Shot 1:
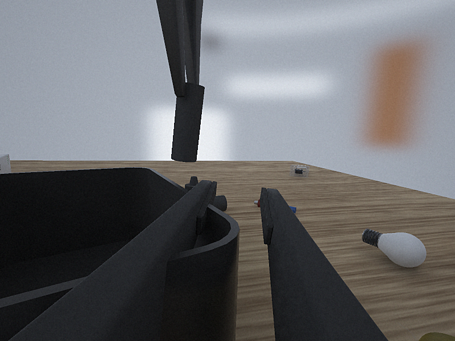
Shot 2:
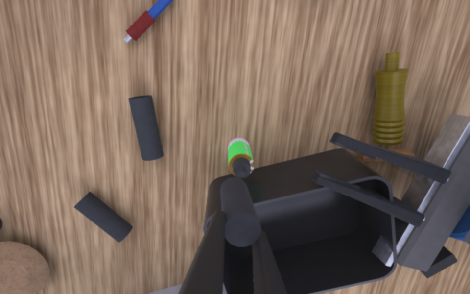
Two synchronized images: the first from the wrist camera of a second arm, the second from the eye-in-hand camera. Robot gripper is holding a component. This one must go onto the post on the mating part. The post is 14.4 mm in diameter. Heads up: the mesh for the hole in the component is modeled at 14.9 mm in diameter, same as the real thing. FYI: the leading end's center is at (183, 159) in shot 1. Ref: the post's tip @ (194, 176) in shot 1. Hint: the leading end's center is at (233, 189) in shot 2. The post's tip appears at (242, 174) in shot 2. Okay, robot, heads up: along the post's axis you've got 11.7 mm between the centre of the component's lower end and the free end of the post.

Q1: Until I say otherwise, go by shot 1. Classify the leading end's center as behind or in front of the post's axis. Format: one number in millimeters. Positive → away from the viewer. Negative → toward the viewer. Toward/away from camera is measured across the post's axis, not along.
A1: 5.7

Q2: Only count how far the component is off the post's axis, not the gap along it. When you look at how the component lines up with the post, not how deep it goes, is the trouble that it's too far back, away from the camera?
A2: Yes

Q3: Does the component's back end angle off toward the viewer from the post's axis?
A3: Yes

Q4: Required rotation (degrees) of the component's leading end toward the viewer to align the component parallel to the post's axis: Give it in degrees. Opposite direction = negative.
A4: 2

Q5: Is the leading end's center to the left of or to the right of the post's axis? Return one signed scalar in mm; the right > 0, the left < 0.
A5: -7.4

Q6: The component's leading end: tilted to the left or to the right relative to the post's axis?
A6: Left

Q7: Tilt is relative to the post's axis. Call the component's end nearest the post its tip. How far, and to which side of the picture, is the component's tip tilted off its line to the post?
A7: 6° to the left
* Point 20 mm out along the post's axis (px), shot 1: (194, 149)
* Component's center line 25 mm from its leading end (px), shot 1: (187, 125)
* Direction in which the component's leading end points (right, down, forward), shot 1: [-0.14, 0.97, 0.18]
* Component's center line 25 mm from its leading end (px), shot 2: (237, 205)
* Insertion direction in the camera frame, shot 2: [-0.03, -0.32, 0.95]
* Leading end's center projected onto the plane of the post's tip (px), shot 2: (233, 182)
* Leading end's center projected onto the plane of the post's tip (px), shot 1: (183, 175)

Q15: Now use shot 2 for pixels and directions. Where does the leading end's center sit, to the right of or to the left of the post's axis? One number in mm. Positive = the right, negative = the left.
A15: -7.3

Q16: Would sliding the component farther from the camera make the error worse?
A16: Yes

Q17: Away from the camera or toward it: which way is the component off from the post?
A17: away
